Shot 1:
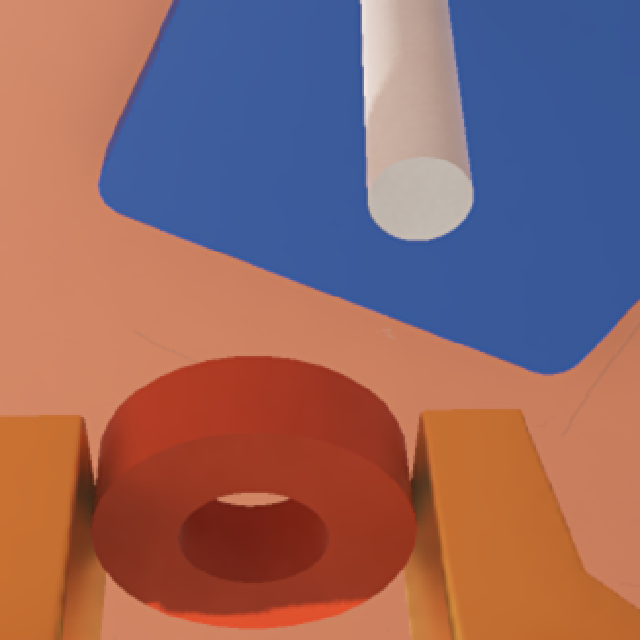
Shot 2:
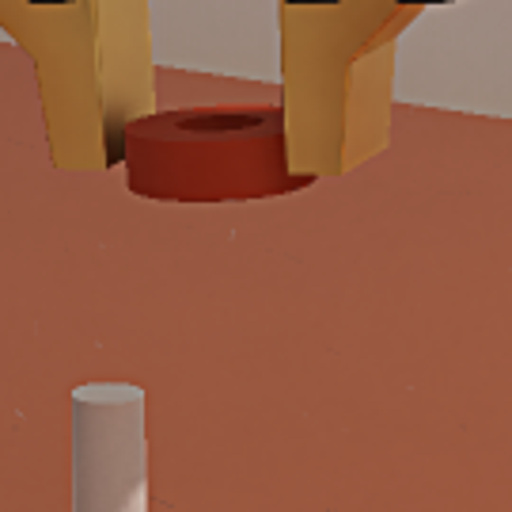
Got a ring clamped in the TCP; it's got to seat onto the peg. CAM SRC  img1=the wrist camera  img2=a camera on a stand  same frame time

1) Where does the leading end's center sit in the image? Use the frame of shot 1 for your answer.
x=252, y=461
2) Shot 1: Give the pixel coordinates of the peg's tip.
x=420, y=199
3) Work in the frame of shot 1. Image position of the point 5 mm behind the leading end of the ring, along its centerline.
x=252, y=510
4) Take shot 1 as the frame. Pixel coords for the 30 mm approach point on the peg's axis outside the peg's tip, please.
x=439, y=437
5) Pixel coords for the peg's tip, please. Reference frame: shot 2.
x=107, y=393
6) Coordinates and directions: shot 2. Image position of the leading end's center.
x=222, y=182
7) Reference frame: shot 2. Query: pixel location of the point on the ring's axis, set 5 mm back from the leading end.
x=220, y=145
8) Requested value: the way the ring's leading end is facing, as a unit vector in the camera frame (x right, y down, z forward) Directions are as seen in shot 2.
[0.07, 0.99, 0.13]
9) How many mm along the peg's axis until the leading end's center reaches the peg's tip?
28.5 mm
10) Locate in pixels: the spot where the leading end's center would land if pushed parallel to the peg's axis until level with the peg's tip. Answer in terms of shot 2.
x=224, y=393
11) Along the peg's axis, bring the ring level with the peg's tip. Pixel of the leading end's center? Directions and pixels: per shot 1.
x=265, y=240
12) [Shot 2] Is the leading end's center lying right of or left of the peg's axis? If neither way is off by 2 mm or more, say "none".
Right
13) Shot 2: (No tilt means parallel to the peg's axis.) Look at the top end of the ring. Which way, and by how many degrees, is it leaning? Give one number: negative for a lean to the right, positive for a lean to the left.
+3°
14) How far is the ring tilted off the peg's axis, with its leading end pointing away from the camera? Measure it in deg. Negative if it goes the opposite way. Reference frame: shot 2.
-2
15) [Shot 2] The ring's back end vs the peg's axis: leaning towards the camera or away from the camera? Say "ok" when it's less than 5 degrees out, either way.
ok
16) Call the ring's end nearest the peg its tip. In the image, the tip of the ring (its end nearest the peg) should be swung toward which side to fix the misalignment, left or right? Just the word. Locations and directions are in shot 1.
right
